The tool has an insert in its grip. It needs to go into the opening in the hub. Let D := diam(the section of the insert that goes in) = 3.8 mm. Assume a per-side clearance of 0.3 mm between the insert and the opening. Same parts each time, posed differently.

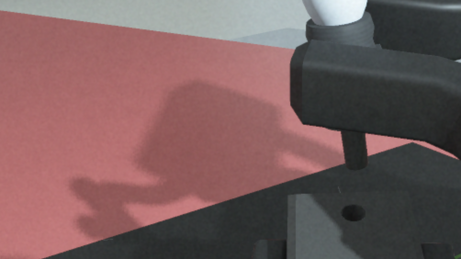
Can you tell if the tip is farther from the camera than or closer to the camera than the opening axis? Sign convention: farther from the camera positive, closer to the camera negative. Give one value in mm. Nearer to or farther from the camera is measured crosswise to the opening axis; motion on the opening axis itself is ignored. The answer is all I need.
-1
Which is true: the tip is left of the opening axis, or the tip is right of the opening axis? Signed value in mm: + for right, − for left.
0
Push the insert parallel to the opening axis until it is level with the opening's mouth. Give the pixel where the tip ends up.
[355, 216]

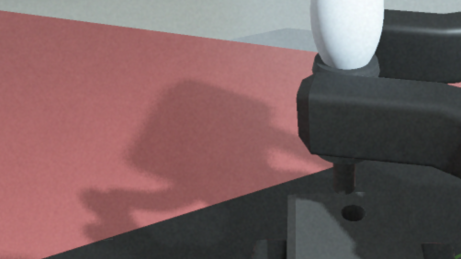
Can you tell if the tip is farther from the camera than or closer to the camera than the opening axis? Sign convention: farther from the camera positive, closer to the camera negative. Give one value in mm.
-1
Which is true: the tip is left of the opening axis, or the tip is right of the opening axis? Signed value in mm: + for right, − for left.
-2
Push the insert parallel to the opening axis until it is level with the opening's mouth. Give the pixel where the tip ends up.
[343, 214]

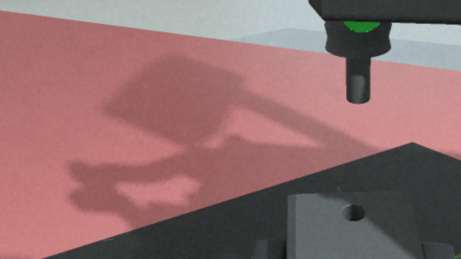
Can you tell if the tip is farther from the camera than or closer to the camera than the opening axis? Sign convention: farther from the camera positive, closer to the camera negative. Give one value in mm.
3
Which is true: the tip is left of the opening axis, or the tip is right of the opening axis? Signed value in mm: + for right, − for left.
0
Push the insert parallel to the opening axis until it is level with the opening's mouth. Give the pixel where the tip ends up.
[354, 200]

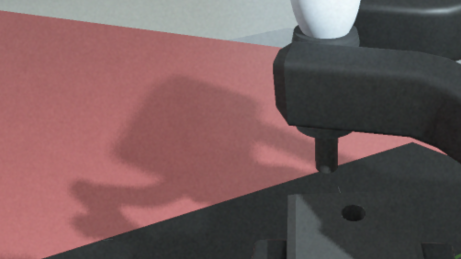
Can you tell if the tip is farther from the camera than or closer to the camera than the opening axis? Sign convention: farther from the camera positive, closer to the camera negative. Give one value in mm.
1
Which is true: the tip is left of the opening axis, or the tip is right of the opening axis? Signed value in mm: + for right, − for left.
-5
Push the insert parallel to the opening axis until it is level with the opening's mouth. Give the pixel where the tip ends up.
[327, 209]

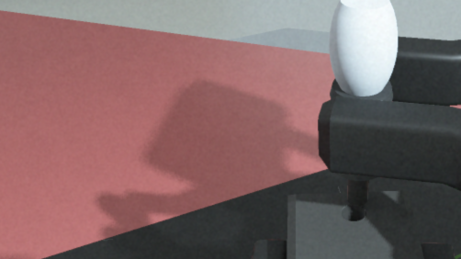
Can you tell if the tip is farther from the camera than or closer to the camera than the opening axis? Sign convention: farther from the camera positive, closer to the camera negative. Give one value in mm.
3
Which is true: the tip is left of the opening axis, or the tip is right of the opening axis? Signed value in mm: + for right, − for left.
1
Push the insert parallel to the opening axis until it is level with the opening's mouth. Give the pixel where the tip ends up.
[357, 202]

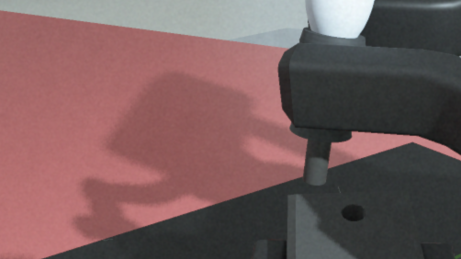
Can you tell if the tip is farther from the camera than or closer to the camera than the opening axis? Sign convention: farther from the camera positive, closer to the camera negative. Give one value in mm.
-3
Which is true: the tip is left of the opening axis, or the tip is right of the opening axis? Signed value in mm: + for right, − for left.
-7
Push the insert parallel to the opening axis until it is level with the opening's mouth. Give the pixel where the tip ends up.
[315, 224]

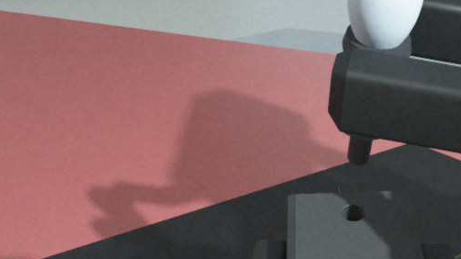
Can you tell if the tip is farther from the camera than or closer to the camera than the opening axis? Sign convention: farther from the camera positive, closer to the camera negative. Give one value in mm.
3
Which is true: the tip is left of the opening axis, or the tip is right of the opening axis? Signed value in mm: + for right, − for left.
0
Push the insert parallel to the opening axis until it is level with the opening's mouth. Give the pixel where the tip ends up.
[356, 202]

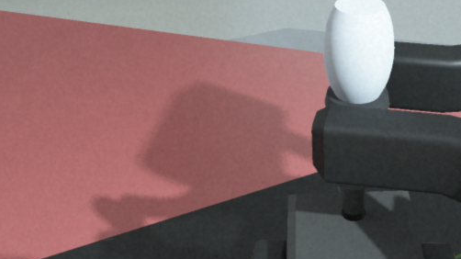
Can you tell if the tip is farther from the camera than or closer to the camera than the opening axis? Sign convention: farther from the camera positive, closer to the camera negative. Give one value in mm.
0
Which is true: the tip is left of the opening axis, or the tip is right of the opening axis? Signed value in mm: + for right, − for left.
0
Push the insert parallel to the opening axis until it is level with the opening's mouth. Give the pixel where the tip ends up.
[353, 212]
